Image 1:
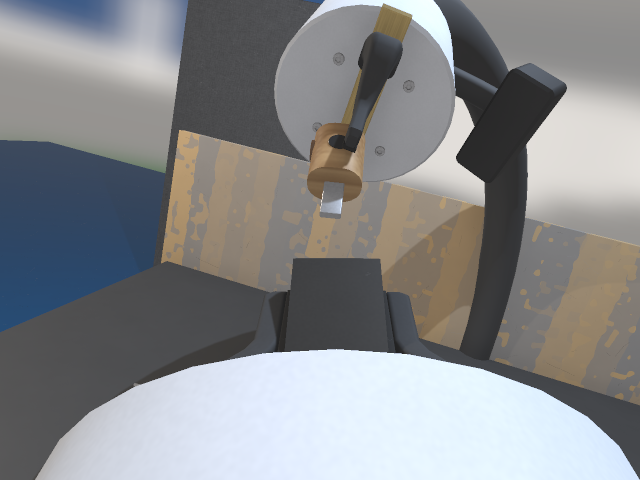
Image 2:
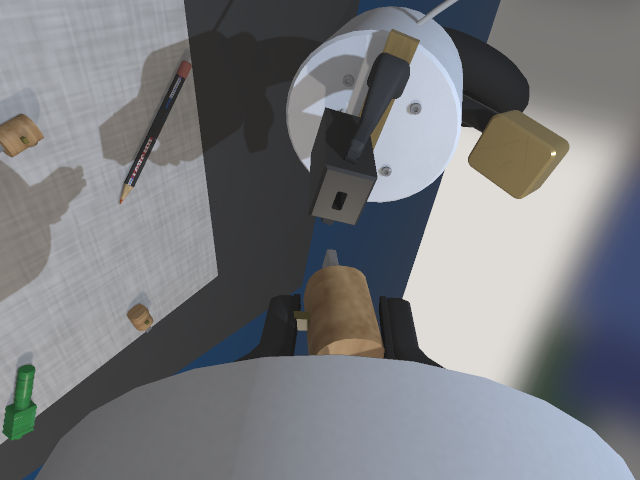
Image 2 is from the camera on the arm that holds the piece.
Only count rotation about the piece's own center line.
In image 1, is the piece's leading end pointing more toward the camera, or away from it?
Toward
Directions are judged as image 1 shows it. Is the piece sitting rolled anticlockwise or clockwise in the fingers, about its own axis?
Anticlockwise
